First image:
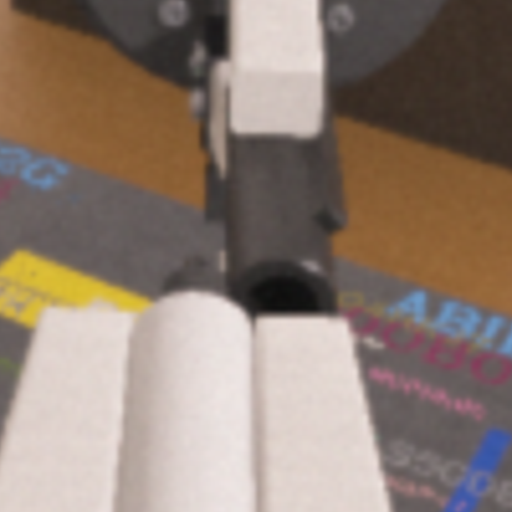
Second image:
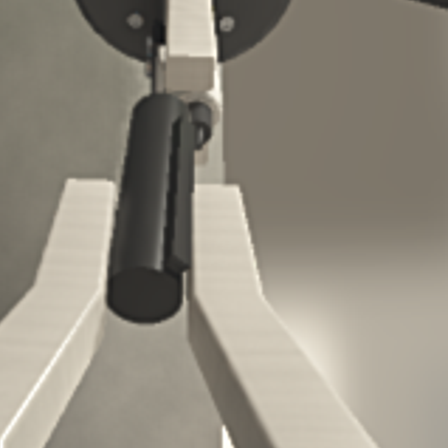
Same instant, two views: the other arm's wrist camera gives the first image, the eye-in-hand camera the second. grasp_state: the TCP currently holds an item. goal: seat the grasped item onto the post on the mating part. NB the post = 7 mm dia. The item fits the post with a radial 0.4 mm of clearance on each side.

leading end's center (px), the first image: (281, 307)
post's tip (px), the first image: (195, 263)
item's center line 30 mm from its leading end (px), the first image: (274, 168)
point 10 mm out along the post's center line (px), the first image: (197, 209)
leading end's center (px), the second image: (161, 117)
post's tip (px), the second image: (197, 146)
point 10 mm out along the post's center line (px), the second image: (198, 175)
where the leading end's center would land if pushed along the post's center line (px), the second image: (161, 107)
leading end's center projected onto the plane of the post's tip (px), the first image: (282, 329)
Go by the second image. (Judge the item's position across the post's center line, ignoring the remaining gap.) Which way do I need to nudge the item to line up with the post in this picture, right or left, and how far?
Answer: Right, 7 mm
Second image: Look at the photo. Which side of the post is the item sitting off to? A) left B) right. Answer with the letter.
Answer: A
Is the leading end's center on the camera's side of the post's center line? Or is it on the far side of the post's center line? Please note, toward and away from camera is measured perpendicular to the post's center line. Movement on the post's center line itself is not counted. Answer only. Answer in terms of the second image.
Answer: camera's side
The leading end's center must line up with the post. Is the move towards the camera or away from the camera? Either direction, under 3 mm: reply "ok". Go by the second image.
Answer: away
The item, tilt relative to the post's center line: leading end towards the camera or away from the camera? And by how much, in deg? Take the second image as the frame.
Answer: 0°
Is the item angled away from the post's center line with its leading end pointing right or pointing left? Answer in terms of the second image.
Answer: right
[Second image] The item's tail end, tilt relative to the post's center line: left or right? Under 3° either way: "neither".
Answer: neither
